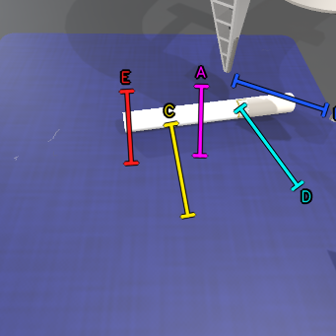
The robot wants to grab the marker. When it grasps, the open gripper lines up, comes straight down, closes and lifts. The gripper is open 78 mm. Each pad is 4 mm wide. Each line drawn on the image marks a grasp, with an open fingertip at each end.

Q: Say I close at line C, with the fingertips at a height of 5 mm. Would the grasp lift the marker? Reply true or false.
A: false
